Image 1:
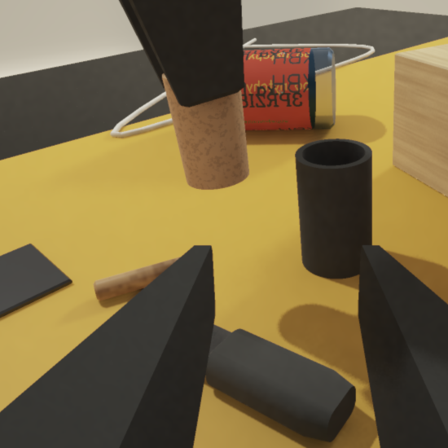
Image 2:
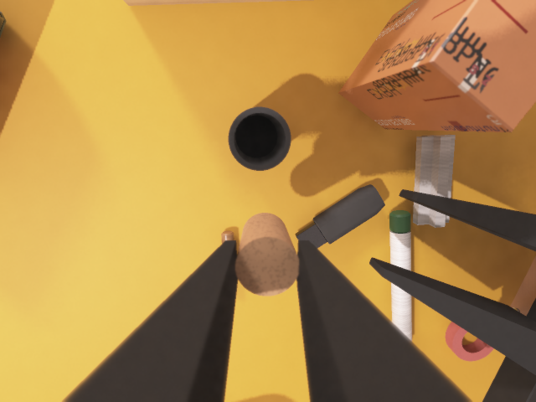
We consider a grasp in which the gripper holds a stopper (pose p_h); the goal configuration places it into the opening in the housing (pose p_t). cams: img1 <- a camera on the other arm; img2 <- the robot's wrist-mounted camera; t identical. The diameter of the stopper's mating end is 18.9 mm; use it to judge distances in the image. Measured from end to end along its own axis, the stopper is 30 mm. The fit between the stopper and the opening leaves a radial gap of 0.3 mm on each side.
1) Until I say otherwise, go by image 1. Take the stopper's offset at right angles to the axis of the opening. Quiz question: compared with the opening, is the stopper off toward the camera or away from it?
Toward it
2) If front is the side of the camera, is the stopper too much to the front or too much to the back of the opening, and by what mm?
Too much to the front, 13.7 mm.
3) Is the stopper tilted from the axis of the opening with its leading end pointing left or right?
Right
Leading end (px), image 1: [218, 176]
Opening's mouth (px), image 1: [333, 152]
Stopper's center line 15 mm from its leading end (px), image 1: [209, 126]
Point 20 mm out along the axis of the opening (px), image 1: [331, 89]
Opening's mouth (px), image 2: [259, 139]
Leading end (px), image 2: [264, 234]
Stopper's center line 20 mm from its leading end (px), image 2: [266, 254]
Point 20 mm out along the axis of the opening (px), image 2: [263, 142]
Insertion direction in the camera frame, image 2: [-0.07, -0.22, 0.97]
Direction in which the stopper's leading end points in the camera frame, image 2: [-0.04, -0.24, 0.97]
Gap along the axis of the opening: 1.4 mm
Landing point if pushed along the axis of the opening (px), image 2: [264, 232]
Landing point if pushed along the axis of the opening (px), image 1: [218, 180]
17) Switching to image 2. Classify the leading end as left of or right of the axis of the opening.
Right
